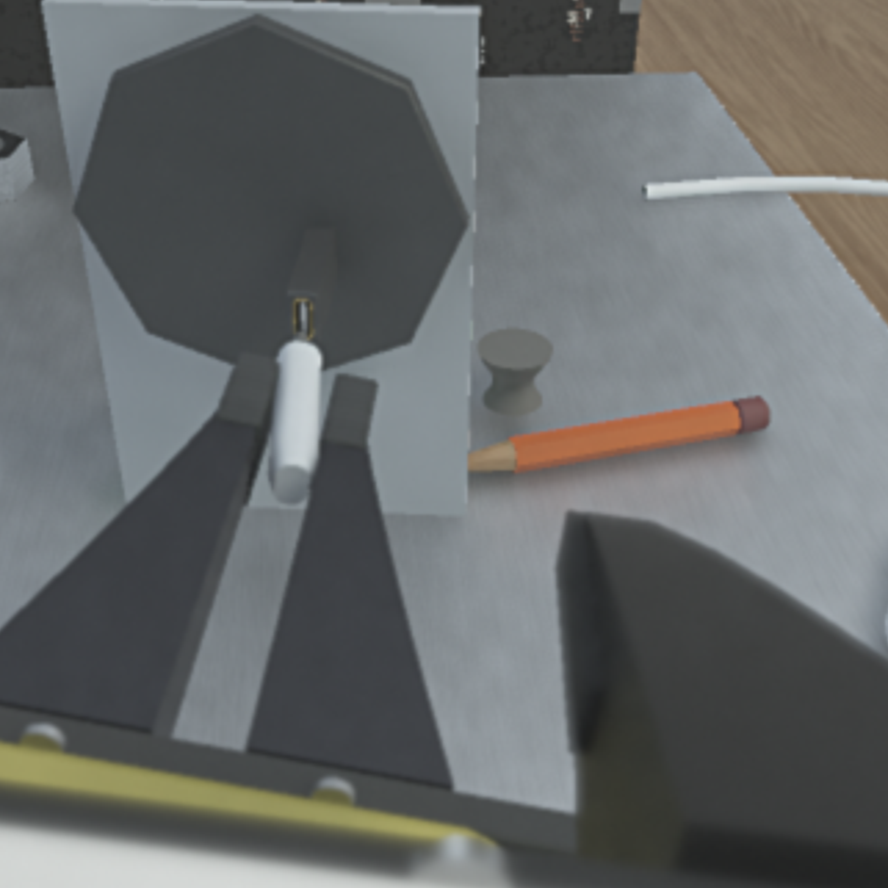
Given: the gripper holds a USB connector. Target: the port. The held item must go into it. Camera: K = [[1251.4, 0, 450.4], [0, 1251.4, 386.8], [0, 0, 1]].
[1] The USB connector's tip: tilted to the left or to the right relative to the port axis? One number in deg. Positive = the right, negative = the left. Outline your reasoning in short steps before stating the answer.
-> Tip at (299, 349)
30 mm back along its center line: (294, 429)
If it were straight, that would be at (273, 438)
The difference has a component of 17.9 px to the right
At about 5.67 px/mm, that's 17.9 / 5.67 = 3.2 mm
Its rear end leans asin(3.2 / 30) = 6° that way, so its tip points to the left
So: -6

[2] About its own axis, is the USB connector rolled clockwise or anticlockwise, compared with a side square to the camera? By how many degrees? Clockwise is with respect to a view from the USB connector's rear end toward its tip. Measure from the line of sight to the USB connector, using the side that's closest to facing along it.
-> 5° clockwise

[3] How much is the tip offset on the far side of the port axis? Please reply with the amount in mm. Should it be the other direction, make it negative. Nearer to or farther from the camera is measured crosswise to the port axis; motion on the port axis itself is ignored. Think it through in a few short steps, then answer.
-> Tip at (299, 349), port at (303, 319)
Gap along the axis ≈ 6.7 mm
Pushed straight in, it lands at (304, 331)
Its miss has a component of 11.8 px further from the camera
Scale that way ≈ 4.18 px/mm
Offset = 11.8 / 4.18 = 2.8 mm
So: 2.8

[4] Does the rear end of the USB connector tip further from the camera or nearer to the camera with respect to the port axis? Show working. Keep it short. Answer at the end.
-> Tip at (299, 349)
30 mm back along its center line: (294, 429)
If it were straight, that would be at (273, 438)
The difference has a component of 13.3 px nearer to the camera
At about 4.48 px/mm, that's 13.3 / 4.48 = 3.0 mm
Its rear end leans asin(3.0 / 30) = 6° that way, so its tip points further from the camera
So: nearer
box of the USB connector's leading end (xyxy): [290, 331, 307, 367]
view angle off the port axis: 32°
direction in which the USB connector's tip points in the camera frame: [-0.08, -0.50, 0.86]
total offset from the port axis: 3.0 mm
